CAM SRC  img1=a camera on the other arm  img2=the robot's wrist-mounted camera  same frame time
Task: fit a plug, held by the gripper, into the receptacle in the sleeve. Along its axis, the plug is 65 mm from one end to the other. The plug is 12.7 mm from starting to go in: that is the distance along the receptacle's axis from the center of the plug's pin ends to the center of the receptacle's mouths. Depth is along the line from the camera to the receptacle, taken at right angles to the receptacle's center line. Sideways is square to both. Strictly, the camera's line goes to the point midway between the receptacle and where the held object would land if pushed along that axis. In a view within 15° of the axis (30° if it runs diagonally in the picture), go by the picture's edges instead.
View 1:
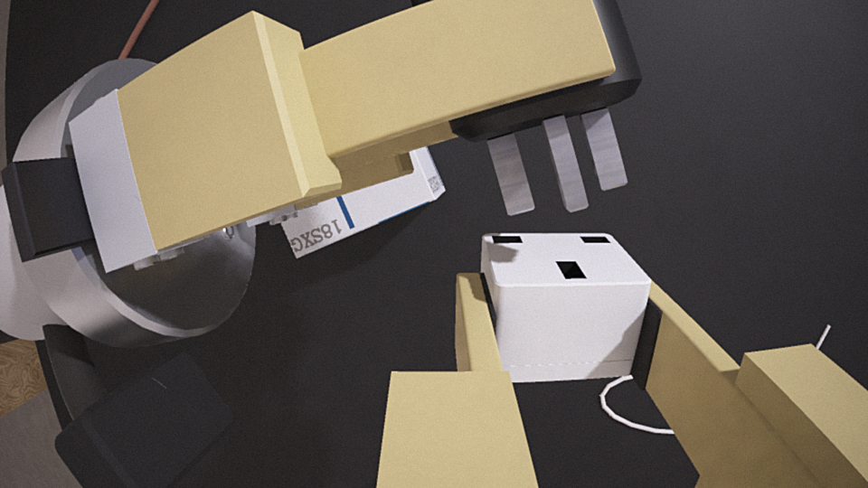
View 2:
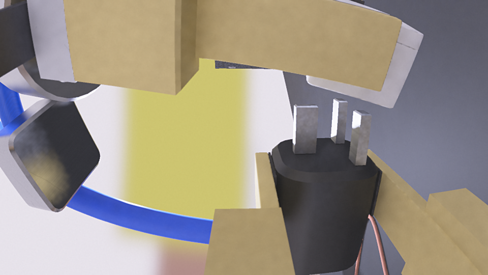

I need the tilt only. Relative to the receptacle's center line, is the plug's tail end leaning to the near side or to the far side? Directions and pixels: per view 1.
far side
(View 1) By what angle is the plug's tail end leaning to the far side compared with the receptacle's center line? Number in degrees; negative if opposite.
9
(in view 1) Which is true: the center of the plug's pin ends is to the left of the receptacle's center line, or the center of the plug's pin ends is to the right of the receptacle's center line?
right
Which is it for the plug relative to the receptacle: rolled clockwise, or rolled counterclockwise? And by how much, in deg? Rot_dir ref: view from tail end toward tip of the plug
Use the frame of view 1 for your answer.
clockwise, 9°
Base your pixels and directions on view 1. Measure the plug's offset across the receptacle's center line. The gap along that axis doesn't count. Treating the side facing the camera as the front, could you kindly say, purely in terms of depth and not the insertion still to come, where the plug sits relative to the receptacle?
In front of it
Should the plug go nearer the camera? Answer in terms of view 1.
No
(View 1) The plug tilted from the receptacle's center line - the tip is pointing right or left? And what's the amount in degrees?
right, 20°
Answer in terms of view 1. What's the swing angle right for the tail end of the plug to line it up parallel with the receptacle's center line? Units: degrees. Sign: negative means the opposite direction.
20
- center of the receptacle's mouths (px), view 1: [561, 255]
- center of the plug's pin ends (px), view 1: [572, 203]
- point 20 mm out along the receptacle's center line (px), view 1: [570, 167]
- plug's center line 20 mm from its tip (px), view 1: [546, 110]
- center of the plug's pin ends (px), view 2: [326, 104]
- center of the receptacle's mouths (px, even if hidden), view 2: [344, 75]
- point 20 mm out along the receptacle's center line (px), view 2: [326, 123]
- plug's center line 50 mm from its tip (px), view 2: [315, 221]
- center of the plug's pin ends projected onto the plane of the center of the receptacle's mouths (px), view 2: [337, 73]
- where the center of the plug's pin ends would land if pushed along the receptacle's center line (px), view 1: [566, 259]
